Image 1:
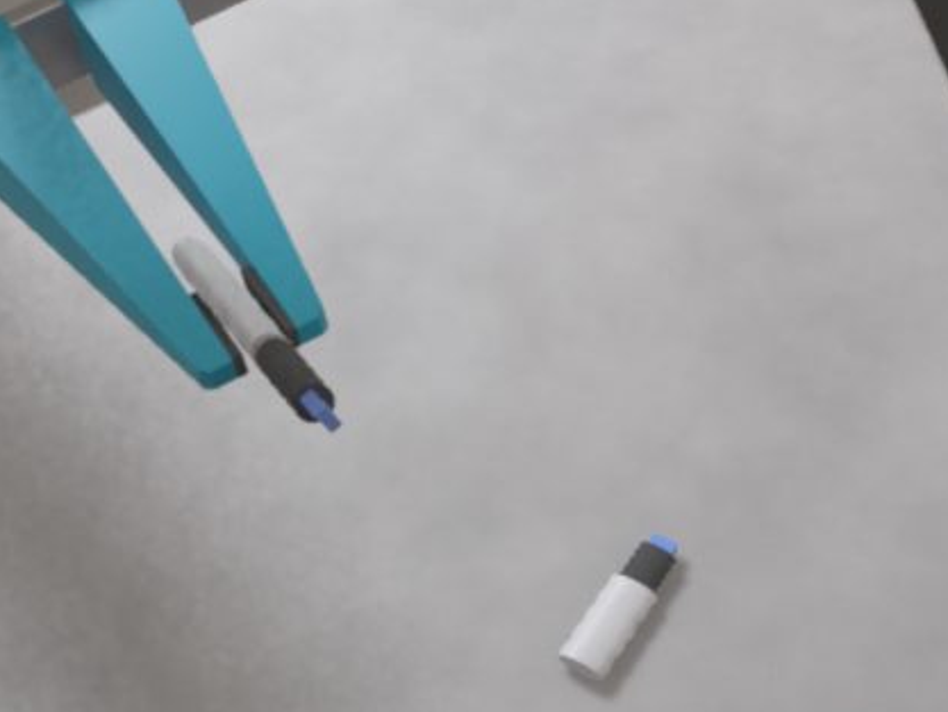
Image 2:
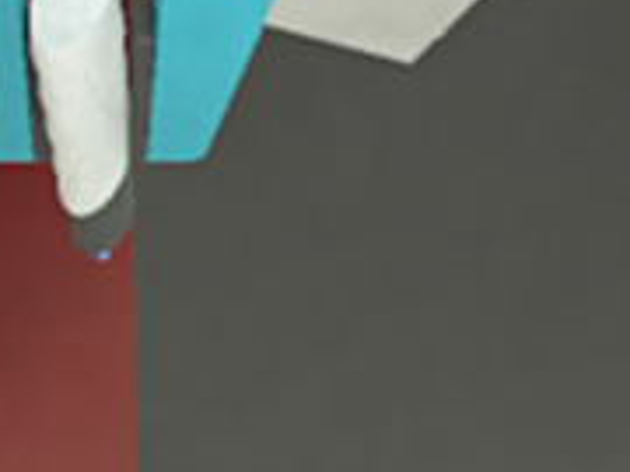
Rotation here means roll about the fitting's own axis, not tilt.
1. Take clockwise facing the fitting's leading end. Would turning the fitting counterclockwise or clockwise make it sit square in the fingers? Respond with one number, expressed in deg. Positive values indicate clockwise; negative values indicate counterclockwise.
17
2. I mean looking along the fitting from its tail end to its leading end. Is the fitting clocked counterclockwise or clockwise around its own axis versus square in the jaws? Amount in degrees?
clockwise, 17°
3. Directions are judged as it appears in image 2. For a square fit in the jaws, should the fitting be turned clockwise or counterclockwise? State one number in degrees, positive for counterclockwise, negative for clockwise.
17
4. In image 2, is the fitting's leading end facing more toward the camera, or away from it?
away
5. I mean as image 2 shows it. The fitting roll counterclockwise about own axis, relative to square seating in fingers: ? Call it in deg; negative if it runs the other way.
-17
